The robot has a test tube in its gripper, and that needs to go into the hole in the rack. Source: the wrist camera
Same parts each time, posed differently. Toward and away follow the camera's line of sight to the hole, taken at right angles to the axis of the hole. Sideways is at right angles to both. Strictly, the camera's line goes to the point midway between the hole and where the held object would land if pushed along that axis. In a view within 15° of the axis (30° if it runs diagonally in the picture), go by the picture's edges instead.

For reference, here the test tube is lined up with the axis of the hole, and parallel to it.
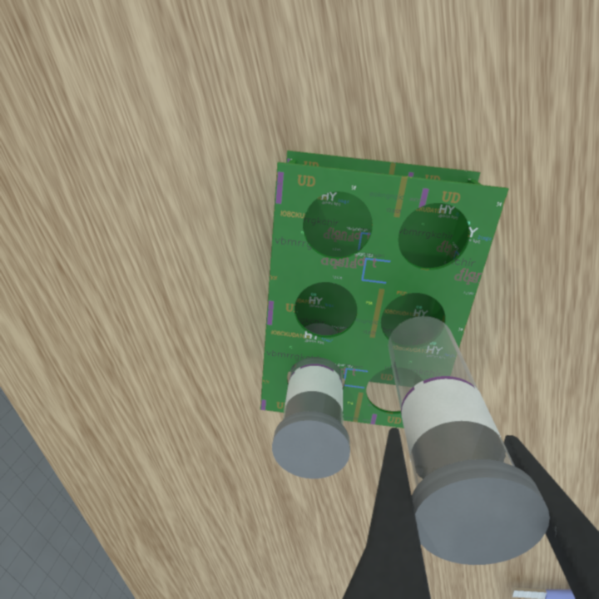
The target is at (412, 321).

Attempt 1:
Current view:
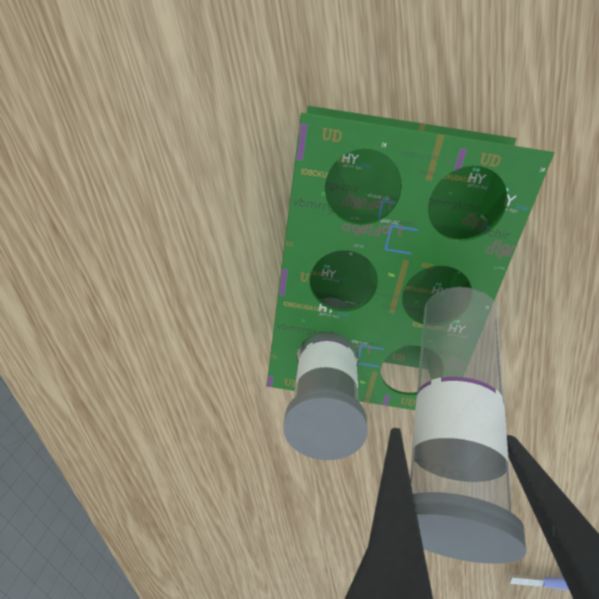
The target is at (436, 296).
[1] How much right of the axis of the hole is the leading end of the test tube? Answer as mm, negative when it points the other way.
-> 6.0
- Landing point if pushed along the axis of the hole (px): (450, 291)
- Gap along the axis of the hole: 15.8 mm

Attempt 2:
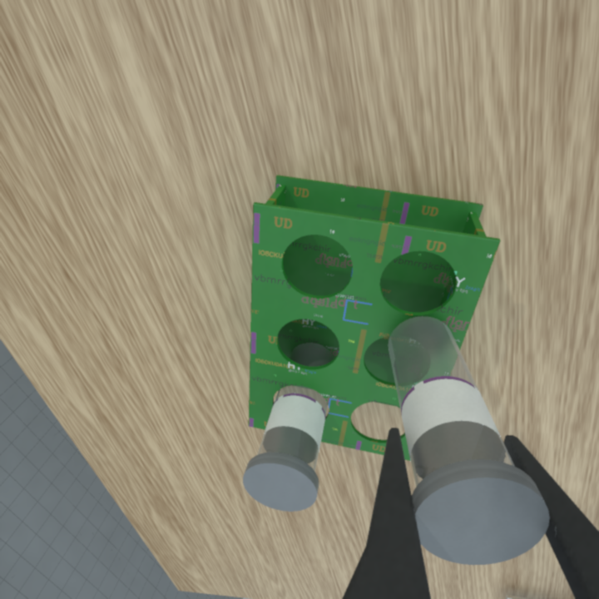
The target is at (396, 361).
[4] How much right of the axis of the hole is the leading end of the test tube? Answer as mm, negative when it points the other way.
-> 10.1
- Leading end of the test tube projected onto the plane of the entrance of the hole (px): (419, 339)
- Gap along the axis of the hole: 2.4 mm

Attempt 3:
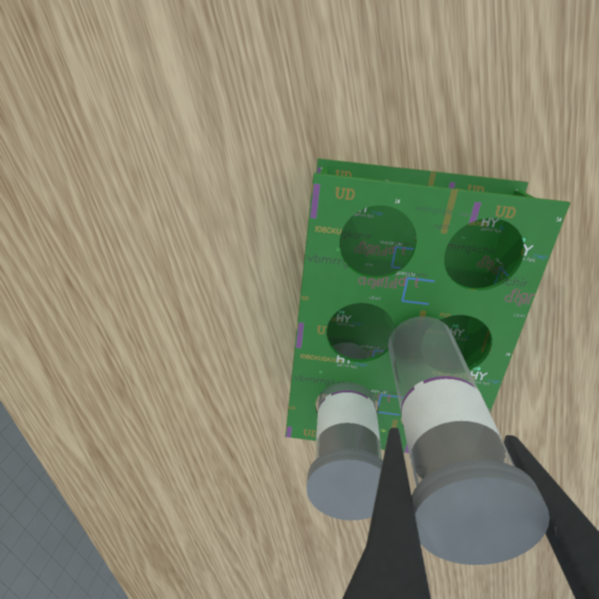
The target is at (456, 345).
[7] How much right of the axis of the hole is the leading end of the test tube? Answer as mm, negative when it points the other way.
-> -13.3
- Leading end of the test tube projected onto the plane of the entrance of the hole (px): (419, 341)
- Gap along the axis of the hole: 1.2 mm

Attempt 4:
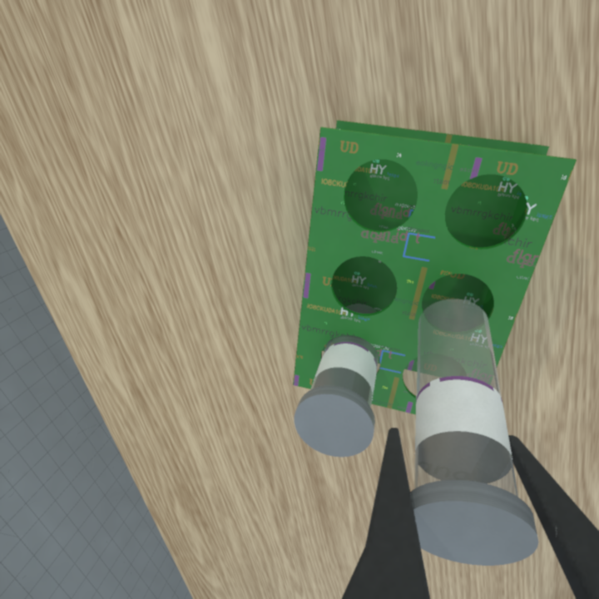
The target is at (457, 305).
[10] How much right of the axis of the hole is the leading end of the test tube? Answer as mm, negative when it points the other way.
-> -2.8
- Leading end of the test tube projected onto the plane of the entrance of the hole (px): (450, 308)
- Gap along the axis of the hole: 13.3 mm
